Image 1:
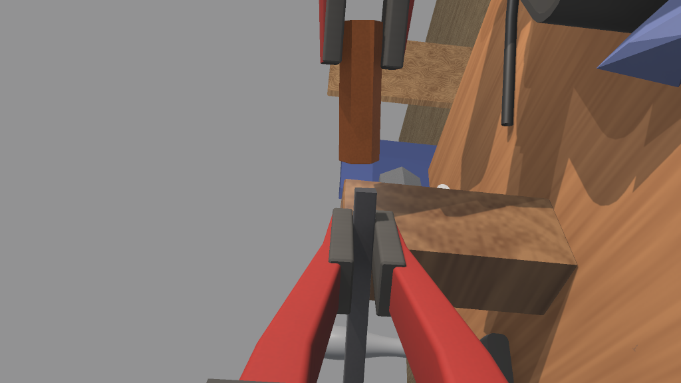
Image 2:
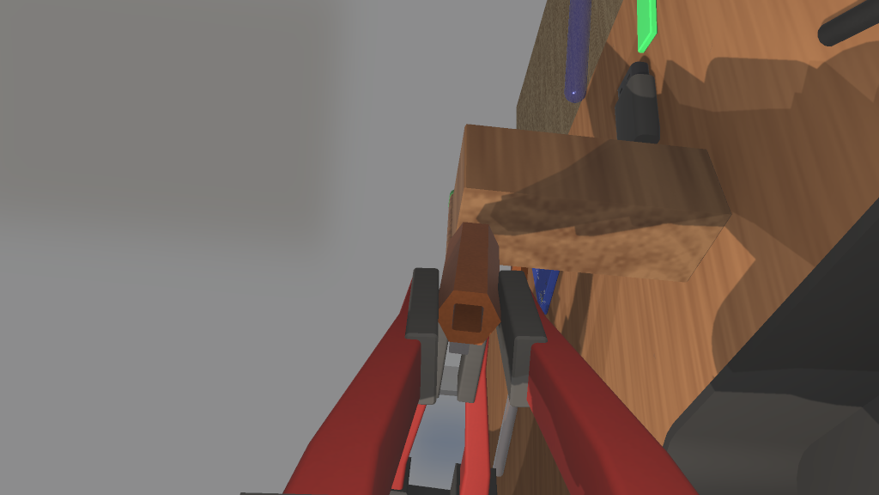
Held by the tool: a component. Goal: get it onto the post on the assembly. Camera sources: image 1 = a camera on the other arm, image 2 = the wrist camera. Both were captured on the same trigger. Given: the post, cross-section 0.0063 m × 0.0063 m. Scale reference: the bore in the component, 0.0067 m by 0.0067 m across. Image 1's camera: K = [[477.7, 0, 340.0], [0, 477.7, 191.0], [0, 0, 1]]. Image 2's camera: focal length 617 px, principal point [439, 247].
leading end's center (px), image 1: [359, 160]
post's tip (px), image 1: [365, 190]
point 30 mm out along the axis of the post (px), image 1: [372, 87]
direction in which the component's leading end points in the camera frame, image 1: [-0.01, 0.97, 0.24]
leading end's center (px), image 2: [473, 243]
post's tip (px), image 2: [459, 345]
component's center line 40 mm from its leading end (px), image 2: [469, 301]
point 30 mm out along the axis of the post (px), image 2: [459, 397]
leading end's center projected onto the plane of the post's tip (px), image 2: [473, 240]
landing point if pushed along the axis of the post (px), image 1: [358, 169]
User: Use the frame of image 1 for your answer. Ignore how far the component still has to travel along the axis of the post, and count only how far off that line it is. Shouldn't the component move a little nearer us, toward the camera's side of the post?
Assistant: Yes
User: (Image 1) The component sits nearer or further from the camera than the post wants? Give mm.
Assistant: Further, 36.1 mm.
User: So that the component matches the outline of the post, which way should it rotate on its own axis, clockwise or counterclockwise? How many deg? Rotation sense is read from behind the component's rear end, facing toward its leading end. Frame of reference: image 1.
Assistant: clockwise, 2°
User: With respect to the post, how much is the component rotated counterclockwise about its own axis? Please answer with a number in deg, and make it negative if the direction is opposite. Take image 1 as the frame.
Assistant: 2
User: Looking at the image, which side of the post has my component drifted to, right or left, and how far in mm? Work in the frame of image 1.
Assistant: Left, 2.8 mm
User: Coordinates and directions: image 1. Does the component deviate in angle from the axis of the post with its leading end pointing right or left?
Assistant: right
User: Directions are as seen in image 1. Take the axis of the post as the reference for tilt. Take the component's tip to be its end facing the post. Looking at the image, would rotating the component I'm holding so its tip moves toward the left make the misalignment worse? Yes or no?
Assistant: No
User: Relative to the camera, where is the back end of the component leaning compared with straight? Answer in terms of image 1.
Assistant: Toward the camera
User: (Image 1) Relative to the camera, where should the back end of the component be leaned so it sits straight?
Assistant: Away from the camera
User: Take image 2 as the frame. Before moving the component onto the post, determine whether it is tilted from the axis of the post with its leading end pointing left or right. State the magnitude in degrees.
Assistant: right, 3°
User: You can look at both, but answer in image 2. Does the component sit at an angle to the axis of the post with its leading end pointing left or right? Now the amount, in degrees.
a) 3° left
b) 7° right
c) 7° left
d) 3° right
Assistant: d
